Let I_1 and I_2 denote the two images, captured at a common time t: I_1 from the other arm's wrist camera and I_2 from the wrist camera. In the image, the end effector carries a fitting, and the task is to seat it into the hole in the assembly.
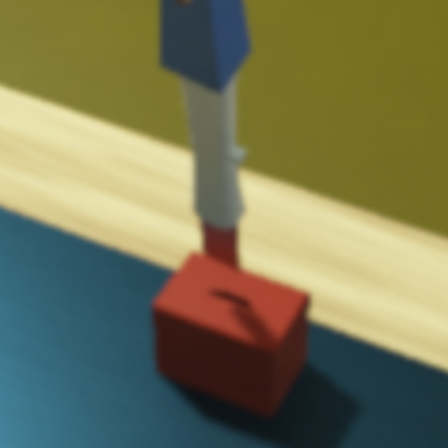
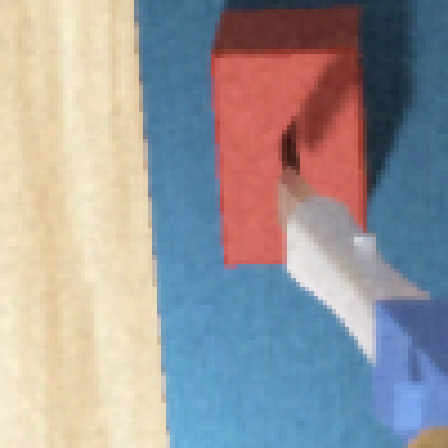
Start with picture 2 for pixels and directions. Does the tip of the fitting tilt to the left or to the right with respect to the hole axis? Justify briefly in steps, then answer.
Tip at (282, 200)
50 mm back along its center line: (429, 362)
If it were straight, that would be at (255, 423)
The difference has a component of 165.0 px to the right
At about 14.09 px/mm, that's 165.0 / 14.09 = 11.7 mm
Its rear end leans asin(11.7 / 50) = 14° that way, so its tip points to the left
So: left

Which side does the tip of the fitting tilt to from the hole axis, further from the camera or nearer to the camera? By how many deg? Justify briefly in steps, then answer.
Tip at (282, 200)
50 mm back along its center line: (429, 362)
If it were straight, that would be at (255, 423)
The difference has a component of 71.3 px nearer to the camera
At about 12.96 px/mm, that's 71.3 / 12.96 = 5.5 mm
Its rear end leans asin(5.5 / 50) = 6° that way, so its tip points further from the camera
So: 6 degrees further

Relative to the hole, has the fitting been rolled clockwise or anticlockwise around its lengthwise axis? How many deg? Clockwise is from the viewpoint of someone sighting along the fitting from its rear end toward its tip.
5 degrees clockwise

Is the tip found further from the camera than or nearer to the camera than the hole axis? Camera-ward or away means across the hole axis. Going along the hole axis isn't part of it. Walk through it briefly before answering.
Picture 2: tip at (282, 200), hole at (290, 159)
Picture 1: tip at (223, 261), hole at (232, 297)
Let g be the gap along the axis, d the offset away from picture 2's camera, and s the offset to the right in picture 2
s ≈ -0.3 mm
In picture 2 it looks 3.8 mm out along the axis: 0.3 g + 0.95 d = 3.8
In picture 1 it looks 5.5 mm out along the axis: 0.68 g + 0.42 d - 0.6 s = 5.5
Solving: g = 6.6 mm, d = 1.9 mm
So: further
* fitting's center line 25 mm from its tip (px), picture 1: (215, 168)
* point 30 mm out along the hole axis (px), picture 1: (233, 148)
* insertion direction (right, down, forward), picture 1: [0.00, 0.57, 0.82]
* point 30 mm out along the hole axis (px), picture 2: (277, 269)
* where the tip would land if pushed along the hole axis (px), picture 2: (285, 177)
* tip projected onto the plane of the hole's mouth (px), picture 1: (223, 291)
